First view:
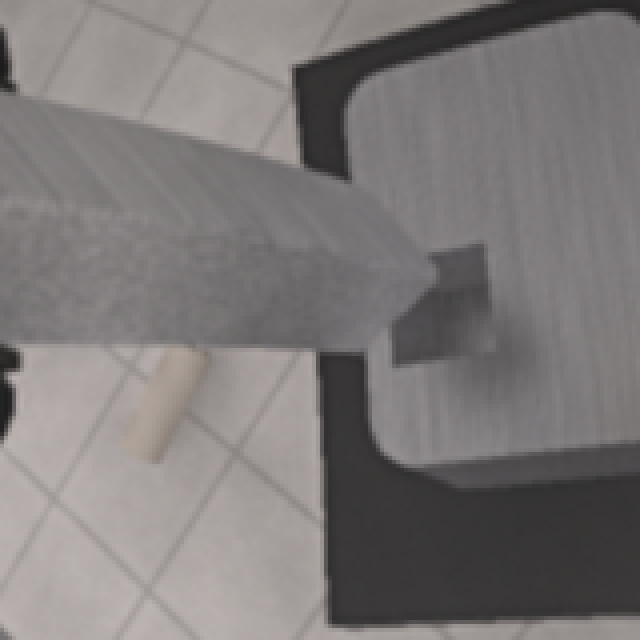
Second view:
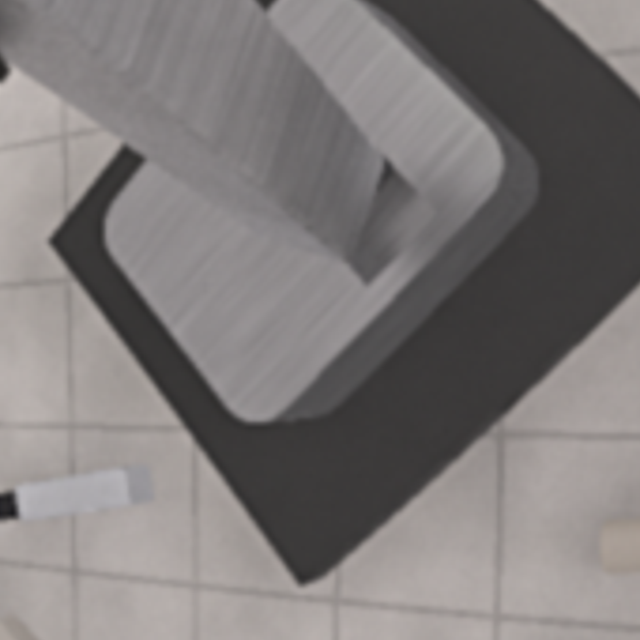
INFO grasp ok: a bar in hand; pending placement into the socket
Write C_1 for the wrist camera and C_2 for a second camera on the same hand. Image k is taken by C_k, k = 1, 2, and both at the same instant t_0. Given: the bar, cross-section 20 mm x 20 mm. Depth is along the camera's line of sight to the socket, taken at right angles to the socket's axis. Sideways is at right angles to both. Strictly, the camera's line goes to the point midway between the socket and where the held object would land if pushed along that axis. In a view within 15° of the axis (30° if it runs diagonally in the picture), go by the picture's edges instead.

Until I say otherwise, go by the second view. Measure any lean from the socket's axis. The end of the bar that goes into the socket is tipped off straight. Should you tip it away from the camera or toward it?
toward
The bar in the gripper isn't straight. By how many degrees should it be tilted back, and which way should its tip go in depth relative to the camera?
5.9°, tip toward the camera
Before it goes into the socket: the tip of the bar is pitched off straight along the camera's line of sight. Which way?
Away from the lens
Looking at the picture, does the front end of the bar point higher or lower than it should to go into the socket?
lower
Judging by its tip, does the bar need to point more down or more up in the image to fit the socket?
up
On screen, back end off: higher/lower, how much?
Higher, 12.0°
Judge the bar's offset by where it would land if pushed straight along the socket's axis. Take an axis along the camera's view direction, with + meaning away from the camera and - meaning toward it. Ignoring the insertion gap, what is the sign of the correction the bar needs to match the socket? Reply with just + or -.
+
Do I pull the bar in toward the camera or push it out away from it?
Push it out away from the camera, 2.2 mm.
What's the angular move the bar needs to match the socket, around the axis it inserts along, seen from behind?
30.3 degrees clockwise
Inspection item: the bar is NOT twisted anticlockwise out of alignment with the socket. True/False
False
